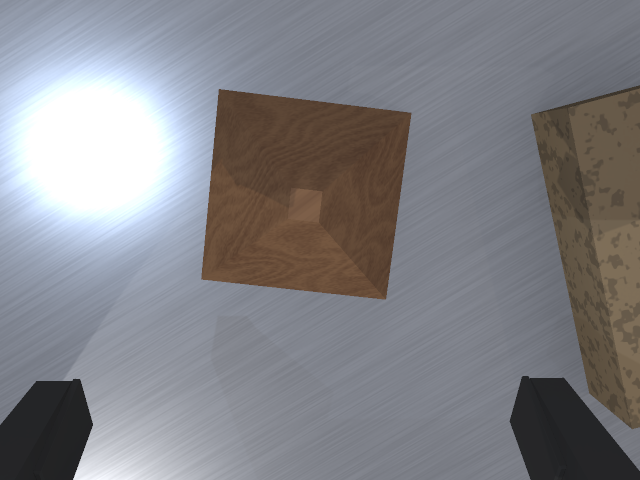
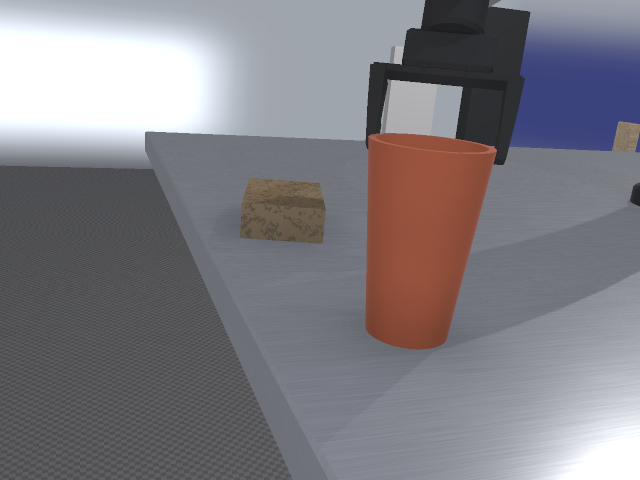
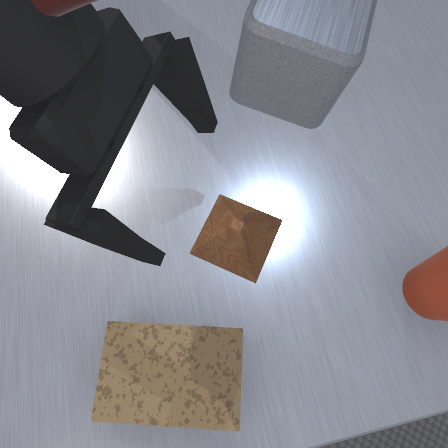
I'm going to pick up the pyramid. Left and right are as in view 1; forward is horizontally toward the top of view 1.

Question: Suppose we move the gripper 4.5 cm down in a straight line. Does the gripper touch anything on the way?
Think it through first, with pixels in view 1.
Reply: Path of the gripper's tip: (303, 400) to (303, 336)
Height above the table: 6.5 cm to 2.0 cm
Nothing is in the way.
Answer: No.
